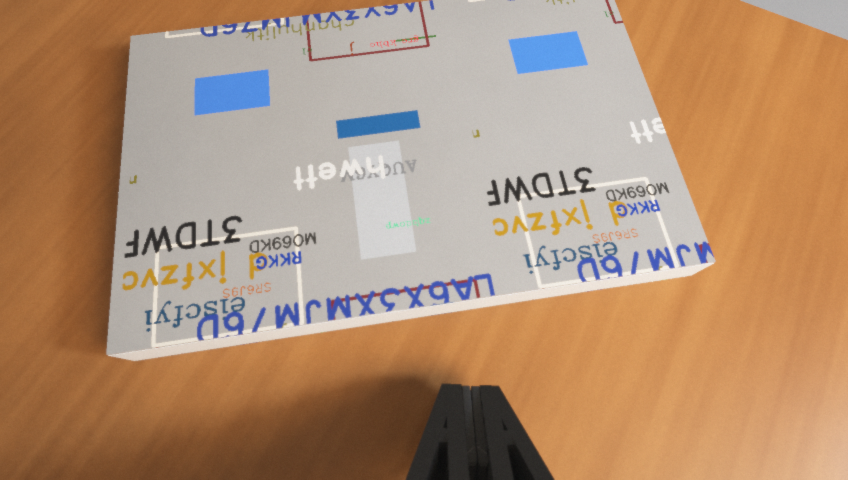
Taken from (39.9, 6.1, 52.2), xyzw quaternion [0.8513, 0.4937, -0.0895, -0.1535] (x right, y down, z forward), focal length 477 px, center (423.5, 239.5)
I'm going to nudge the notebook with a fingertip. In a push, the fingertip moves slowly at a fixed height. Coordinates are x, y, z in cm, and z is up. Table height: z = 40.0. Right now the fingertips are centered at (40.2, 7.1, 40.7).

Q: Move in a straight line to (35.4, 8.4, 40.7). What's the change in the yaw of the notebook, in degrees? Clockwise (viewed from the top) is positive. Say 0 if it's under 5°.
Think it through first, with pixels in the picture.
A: The push goes from (468, 406) to (415, 212).
In the picture, it goes mostly up.
The center of mass is at (396, 150).
The push's line passes through the center of mass.
Pushing up, through the center of mass, slides it with almost no turn.
Answer: 0
